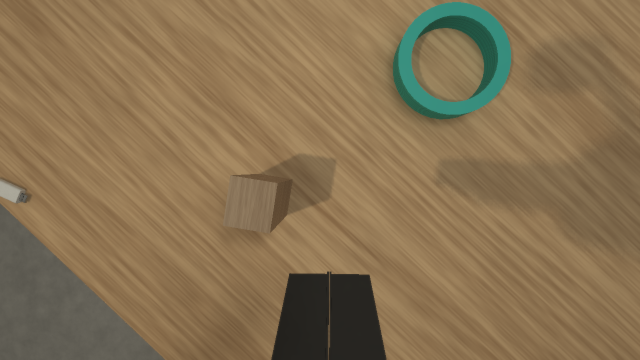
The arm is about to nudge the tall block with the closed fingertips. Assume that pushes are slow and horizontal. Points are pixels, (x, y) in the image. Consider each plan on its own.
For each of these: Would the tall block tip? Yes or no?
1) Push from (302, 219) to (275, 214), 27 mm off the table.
No
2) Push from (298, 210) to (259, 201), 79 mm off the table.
Yes
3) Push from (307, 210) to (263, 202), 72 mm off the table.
Yes
